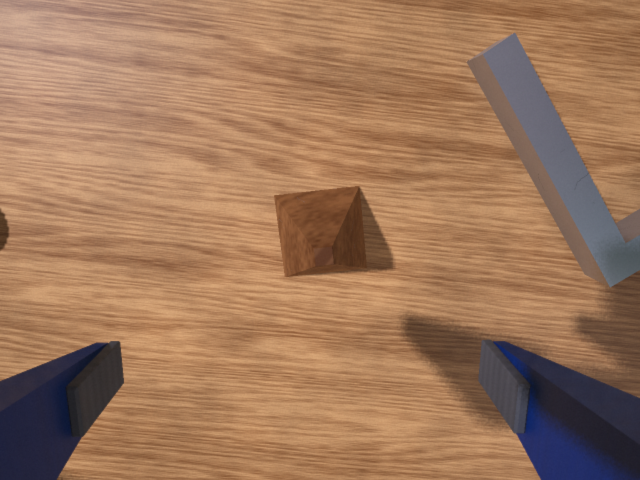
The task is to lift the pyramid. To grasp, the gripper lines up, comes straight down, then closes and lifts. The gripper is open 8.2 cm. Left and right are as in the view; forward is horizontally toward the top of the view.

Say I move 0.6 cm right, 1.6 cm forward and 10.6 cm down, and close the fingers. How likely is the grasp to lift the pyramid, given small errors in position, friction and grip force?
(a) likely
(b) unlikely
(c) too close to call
c

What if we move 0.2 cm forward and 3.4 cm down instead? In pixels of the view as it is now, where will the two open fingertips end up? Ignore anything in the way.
[167, 300] and [439, 299]
